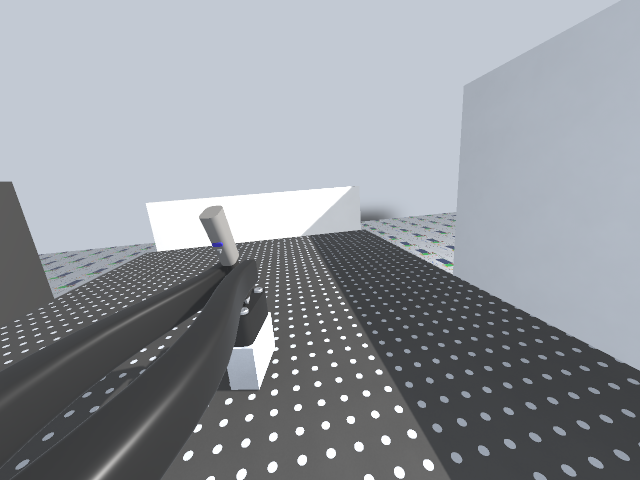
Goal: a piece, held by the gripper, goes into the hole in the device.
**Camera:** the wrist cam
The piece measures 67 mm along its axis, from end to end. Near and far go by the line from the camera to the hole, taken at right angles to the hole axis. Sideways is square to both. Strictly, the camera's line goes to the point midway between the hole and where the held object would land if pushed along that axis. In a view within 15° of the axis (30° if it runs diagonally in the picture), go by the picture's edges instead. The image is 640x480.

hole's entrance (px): (243, 304)
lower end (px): (247, 301)
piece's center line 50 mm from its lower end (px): (222, 239)
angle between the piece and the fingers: 67 degrees
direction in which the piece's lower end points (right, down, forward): [0.10, 0.81, 0.58]
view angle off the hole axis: 64 degrees
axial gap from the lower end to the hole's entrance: 2.0 mm
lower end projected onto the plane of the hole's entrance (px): (248, 303)
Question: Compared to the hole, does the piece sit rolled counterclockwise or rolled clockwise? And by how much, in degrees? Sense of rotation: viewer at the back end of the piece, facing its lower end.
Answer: Can't tell exactly from this view: somewhere between 51 degrees clockwise and 6 degrees counterclockwise. A closer look or another angle would help.
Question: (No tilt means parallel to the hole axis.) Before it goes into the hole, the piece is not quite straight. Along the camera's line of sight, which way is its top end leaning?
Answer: Toward the camera
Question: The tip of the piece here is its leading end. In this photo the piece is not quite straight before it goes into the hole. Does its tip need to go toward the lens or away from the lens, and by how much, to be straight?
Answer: Toward the lens, 20°
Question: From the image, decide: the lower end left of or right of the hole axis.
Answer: right
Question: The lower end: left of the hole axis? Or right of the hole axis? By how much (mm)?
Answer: right, 2.8 mm
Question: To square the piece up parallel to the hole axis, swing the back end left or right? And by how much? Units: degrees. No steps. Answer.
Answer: right, 9 degrees
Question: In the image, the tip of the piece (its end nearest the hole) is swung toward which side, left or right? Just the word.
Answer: right
